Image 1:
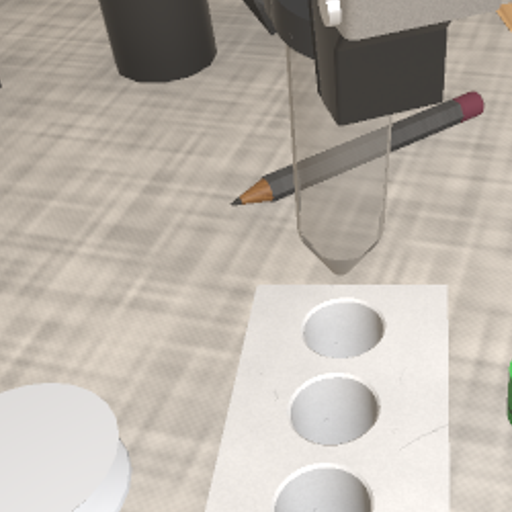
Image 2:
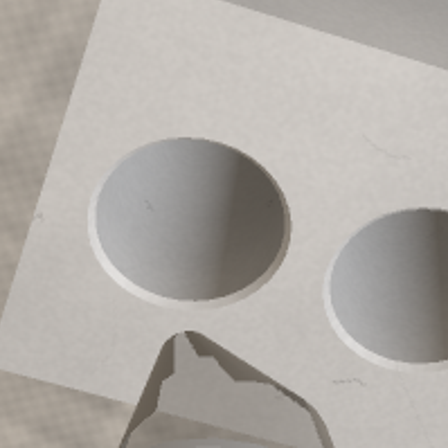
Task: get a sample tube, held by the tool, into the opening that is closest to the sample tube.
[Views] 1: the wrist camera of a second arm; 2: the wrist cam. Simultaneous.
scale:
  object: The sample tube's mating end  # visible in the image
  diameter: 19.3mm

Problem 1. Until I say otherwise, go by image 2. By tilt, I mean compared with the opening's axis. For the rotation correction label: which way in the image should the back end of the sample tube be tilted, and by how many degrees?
Left, 16°

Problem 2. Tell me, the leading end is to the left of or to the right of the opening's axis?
right

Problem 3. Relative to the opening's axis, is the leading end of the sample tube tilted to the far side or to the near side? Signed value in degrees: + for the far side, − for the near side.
+4
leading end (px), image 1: (340, 266)
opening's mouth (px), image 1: (343, 327)
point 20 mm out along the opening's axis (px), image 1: (336, 268)
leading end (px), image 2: (185, 352)
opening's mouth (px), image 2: (189, 226)
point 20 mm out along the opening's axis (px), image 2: (164, 344)
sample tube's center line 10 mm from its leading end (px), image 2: (204, 421)
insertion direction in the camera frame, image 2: [-0.04, -0.37, 0.93]
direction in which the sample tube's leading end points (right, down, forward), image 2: [-0.32, -0.34, 0.88]
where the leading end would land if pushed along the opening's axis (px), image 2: (210, 221)
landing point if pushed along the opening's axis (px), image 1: (347, 332)
